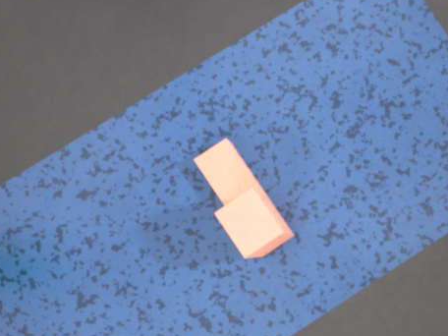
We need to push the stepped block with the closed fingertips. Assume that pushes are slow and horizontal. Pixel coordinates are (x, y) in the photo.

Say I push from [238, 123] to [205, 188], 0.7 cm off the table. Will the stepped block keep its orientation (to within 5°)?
No.
